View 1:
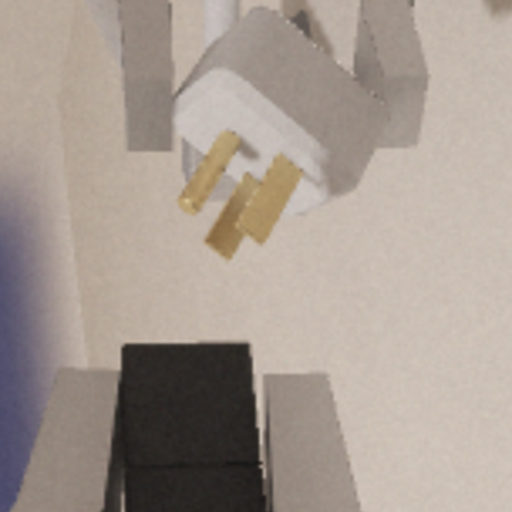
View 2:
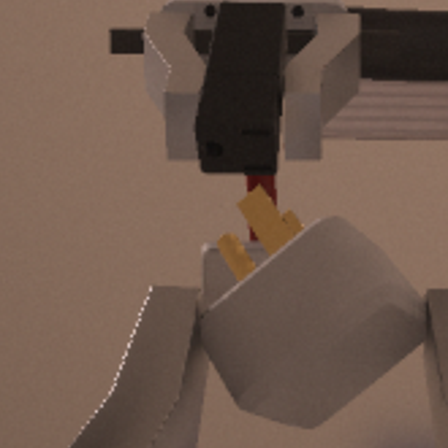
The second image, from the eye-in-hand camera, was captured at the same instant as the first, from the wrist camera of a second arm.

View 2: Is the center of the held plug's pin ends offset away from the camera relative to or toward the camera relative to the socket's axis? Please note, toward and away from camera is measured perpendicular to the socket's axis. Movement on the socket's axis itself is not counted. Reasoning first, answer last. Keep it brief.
View 2: tip at x=246, y=222, socket at x=236, y=150
View 1: tip at x=211, y=227, socket at x=186, y=366
Let g be the gap along the axis, d the offset away from view 2's camera, and s the offset to the right in view 2
s ≈ 4.1 mm
In view 2 it looks 14.8 mm out along the axis: 0.71 g + 0.71 d - 0.01 s = 14.8
In view 1 it looks 25.9 mm out along the axis: 0.91 g + 0.42 d + 0.06 s = 25.9
Solving: g = 34.4 mm, d = -13.5 mm
Answer: toward

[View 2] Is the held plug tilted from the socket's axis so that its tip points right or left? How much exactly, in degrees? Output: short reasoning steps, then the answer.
Tip at x=246, y=222
30 mm back along its center line: x=316, y=327
If it were straight, that would be at x=236, y=340
The difference has a component of 79.0 px right
At about 5.38 px/mm, that's 79.0 / 5.38 = 14.7 mm
Its tail end leans asin(14.7 / 30) = 29° that way, so its tip points left
Answer: 29° left

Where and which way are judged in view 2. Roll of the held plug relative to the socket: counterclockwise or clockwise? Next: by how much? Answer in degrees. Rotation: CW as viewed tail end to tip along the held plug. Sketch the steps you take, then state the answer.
Across its tip, its midline runs from x=217, y=246 to x=275, y=197
Matched to the socket, that would run from x=211, y=235 to x=281, y=208
So it's rolled about 30° counterclockwise
Answer: 30° counterclockwise

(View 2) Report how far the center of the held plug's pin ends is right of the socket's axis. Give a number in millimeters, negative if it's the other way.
4.1
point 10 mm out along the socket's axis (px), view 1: x=183, y=312
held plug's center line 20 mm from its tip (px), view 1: x=257, y=151
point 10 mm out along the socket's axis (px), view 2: x=232, y=179
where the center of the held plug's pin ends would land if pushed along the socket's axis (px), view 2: x=257, y=114
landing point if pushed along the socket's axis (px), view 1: x=222, y=395
